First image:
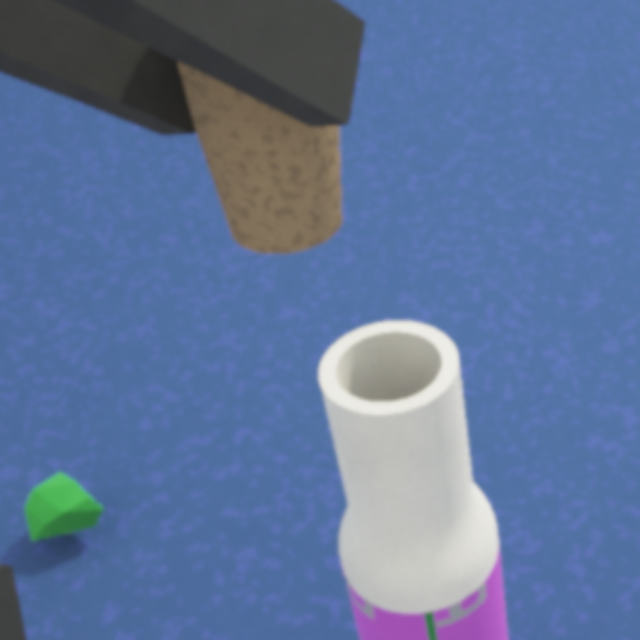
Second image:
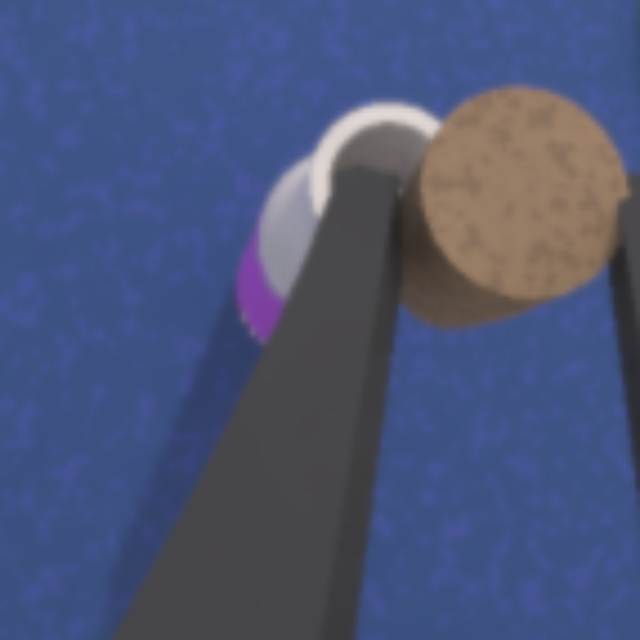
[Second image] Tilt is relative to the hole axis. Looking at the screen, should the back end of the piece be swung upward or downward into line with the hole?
downward
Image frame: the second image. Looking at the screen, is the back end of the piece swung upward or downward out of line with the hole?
upward
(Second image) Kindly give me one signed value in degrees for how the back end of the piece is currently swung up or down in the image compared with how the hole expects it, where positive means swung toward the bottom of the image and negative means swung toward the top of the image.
-3°
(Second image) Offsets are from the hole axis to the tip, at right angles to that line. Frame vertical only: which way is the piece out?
Toward the bottom
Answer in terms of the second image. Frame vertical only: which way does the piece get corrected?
Toward the top
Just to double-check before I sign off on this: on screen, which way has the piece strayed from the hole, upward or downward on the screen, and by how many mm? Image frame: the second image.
Downward, 15.8 mm
